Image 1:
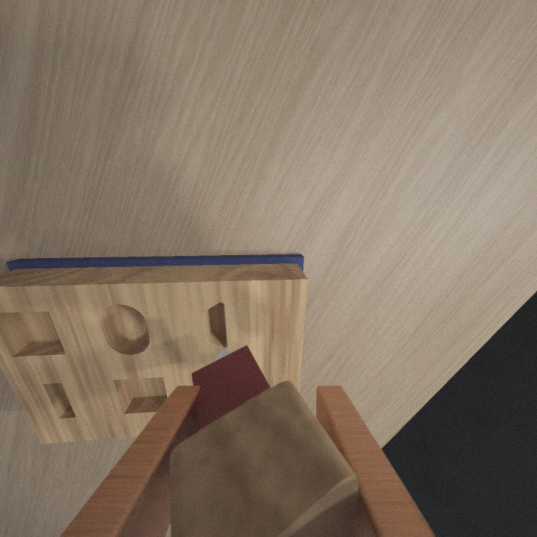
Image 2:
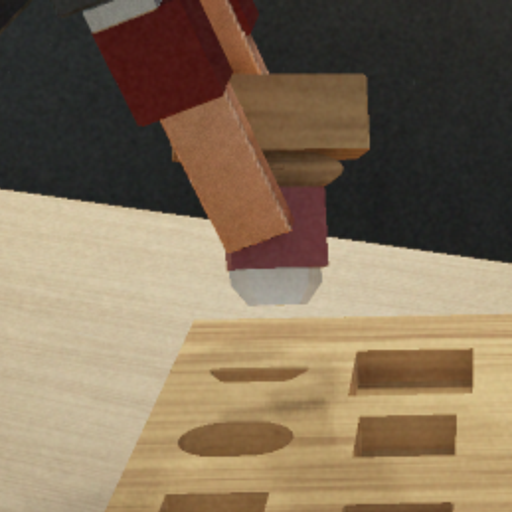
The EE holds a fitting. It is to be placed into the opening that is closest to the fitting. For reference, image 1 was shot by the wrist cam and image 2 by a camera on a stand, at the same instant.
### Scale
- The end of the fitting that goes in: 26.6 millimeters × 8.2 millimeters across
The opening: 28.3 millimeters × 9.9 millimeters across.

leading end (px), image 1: (224, 364)
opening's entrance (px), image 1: (215, 327)
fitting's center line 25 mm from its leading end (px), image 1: (241, 413)
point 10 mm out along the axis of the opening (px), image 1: (212, 339)
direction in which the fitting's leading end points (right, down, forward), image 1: [-0.42, -0.29, 0.86]
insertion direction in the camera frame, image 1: [-0.08, -0.34, 0.94]
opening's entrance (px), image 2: (257, 374)
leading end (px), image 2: (279, 304)
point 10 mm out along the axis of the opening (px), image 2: (254, 342)
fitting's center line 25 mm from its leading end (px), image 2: (273, 217)
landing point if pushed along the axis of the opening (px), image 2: (284, 365)
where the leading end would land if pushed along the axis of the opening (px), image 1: (228, 337)

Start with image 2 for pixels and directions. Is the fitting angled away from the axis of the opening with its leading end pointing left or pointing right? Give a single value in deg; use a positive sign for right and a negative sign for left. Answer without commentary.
-2

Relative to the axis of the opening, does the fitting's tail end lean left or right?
right

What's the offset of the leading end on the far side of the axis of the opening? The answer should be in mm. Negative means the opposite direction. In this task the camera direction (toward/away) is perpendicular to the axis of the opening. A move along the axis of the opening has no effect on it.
5.3

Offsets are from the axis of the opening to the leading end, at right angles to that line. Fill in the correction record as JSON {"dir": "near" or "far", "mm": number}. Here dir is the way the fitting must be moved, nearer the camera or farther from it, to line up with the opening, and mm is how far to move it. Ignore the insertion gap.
{"dir": "near", "mm": 5.3}

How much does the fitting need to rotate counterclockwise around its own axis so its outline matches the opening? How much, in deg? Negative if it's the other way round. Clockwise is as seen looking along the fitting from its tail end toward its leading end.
-14

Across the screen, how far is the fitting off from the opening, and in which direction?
7.9 mm to the right

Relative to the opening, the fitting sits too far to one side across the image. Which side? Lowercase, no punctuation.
right

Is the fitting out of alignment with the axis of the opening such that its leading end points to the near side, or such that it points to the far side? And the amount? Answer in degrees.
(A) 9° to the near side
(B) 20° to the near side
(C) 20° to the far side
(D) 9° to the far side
B

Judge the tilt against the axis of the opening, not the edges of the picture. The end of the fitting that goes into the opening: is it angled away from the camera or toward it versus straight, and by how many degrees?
Toward the camera, 20°

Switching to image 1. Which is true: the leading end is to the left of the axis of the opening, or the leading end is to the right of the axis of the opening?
right

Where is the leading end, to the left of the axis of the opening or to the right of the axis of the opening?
right
